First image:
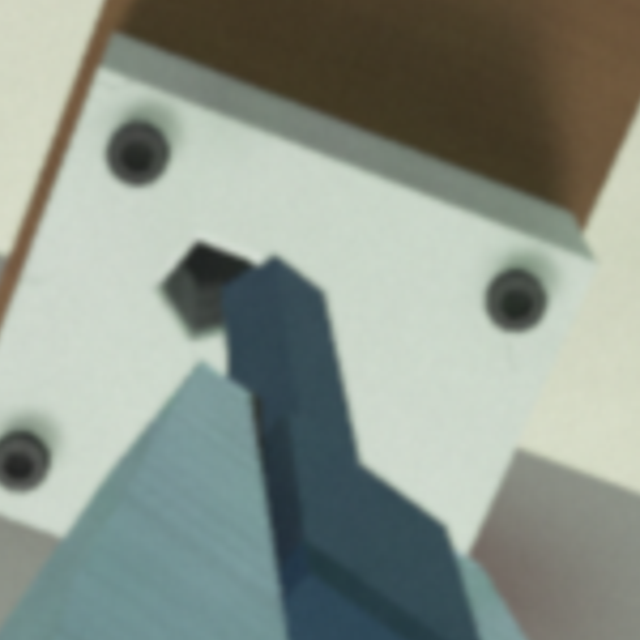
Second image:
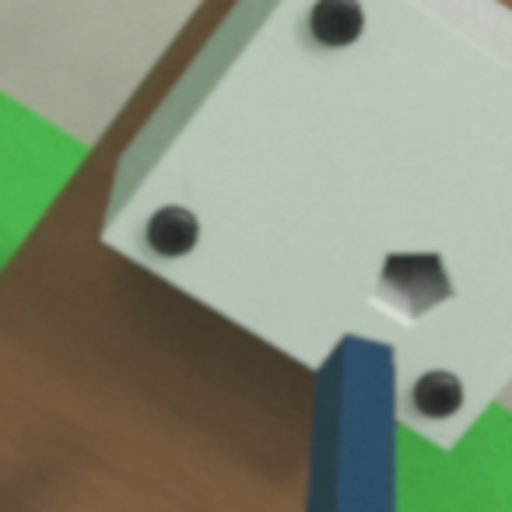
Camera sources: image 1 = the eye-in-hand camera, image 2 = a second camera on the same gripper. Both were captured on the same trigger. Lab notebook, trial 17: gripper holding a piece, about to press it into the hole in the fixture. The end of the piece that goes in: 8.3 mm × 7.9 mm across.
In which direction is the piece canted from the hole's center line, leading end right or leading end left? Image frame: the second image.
Right

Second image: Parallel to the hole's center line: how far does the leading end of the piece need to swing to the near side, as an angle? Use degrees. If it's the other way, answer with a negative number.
1

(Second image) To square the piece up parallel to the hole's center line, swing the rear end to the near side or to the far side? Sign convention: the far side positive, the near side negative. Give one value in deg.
1

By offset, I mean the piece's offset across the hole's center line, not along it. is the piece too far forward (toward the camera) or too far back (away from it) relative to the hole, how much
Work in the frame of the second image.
too far back, 0.8 mm

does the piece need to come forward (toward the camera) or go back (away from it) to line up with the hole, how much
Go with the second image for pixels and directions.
forward, 0.8 mm

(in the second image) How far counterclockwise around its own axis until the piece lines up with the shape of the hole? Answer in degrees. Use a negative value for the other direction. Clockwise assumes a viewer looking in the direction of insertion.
17

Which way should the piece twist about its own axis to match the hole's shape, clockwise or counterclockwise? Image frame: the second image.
Counterclockwise

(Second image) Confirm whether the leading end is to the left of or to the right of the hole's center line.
Left
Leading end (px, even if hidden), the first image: (272, 303)
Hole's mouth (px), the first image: (210, 289)
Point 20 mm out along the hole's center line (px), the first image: (205, 357)
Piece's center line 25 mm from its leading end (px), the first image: (286, 405)
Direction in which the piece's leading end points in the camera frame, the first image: [-0.05, -0.34, 0.94]
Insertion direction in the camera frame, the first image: [-0.01, -0.33, 0.94]
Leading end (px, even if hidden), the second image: (360, 365)
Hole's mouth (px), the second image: (412, 287)
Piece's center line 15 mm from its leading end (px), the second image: (356, 452)
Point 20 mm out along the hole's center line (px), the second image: (419, 394)
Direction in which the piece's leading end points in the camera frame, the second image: [0.01, -0.34, 0.94]
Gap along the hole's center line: 13.3 mm
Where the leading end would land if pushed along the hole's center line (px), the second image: (359, 296)
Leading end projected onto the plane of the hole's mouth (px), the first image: (272, 261)

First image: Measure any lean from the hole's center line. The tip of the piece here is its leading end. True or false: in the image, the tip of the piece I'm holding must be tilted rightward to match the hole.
True

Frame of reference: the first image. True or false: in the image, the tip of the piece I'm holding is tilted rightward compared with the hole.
False

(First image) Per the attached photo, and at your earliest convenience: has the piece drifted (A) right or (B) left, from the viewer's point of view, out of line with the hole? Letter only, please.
A

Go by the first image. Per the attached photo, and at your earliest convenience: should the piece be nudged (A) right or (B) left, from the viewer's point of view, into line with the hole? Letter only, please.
B
